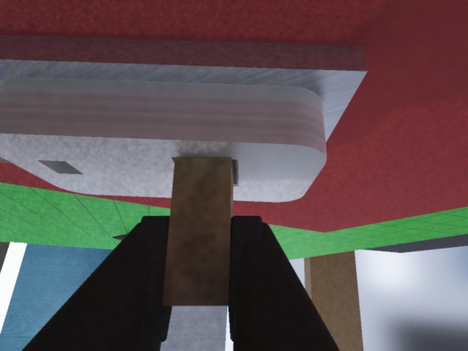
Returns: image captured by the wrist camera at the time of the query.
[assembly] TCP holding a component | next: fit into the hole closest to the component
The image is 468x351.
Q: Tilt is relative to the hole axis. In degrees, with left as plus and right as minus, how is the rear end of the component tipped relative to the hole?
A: -3°
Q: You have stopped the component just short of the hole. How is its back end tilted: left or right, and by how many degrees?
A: Right, 3°
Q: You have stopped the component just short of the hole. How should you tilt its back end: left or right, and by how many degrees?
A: Left, 3°
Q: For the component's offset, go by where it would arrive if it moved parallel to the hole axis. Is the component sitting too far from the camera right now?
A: No
